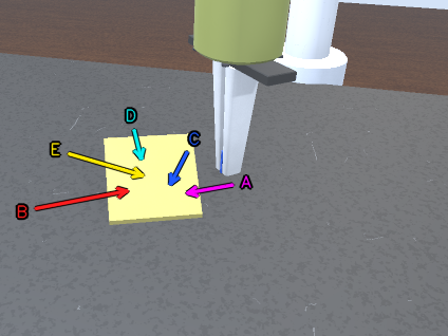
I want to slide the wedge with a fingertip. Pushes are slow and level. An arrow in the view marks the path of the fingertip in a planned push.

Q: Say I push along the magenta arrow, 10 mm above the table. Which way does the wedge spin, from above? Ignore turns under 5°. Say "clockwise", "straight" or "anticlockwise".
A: clockwise
